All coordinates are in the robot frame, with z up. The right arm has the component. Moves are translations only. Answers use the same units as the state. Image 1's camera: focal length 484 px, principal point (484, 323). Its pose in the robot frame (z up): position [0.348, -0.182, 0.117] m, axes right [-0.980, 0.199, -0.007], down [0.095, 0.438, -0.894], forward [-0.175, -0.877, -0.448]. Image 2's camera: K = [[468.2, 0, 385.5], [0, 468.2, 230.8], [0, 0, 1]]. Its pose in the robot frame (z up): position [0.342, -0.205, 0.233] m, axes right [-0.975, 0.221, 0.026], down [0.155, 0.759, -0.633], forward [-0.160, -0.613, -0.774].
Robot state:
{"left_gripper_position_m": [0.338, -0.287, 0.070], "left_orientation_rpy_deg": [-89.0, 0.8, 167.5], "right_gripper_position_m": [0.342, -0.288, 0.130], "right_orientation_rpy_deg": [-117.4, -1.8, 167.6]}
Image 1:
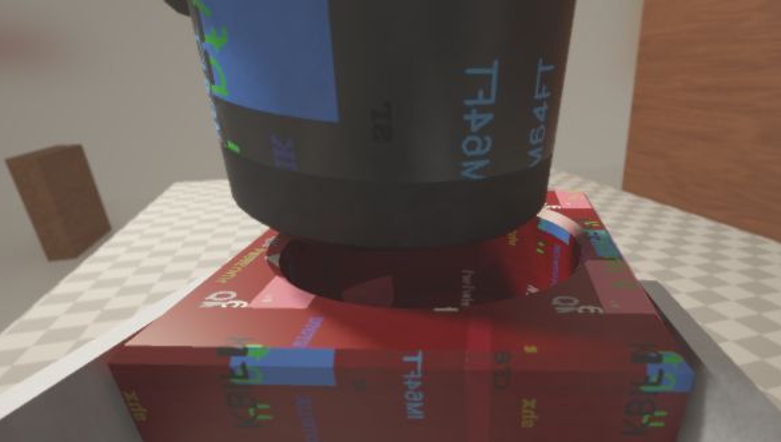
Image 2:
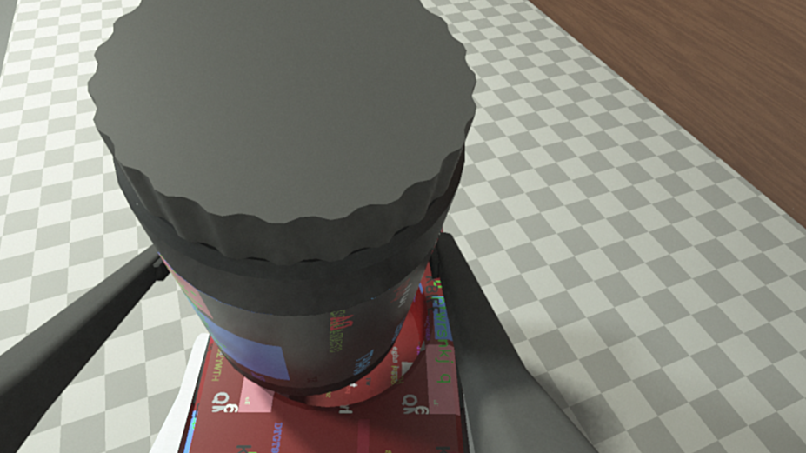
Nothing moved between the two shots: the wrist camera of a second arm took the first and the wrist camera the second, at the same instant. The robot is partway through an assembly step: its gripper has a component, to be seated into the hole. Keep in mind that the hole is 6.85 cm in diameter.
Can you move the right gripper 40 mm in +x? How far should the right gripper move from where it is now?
[0.040, 0.000, 0.000]
